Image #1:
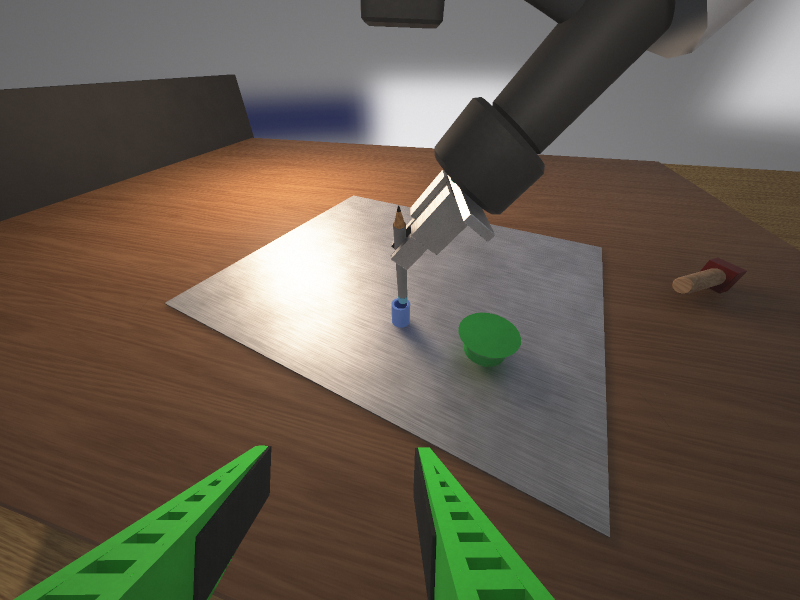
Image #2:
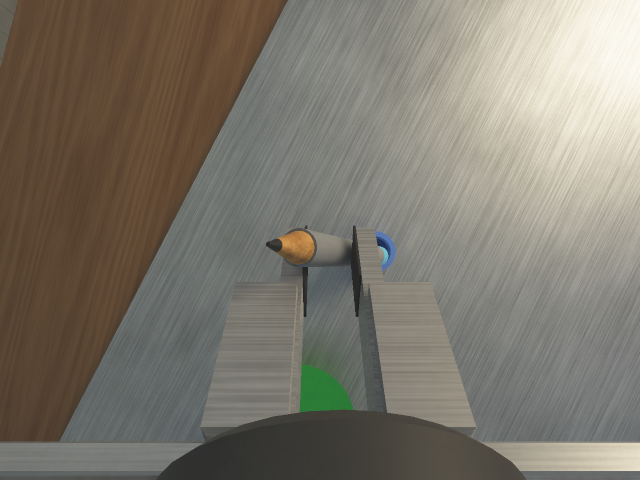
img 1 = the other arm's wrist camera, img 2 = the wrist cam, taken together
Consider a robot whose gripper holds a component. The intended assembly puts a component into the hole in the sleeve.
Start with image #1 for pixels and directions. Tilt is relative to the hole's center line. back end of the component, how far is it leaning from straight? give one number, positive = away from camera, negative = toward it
-18.4°
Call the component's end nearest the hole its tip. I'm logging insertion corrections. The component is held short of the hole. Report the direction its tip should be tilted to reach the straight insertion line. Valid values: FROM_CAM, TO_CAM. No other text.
TO_CAM
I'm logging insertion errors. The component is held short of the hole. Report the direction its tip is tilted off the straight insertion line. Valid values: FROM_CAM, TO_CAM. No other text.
FROM_CAM
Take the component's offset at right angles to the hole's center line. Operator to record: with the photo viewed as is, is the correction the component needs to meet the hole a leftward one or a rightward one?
Leftward
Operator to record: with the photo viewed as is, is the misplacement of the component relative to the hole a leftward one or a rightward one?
Rightward
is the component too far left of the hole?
no
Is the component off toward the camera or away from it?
away
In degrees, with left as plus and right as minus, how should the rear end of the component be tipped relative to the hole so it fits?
-1.6°
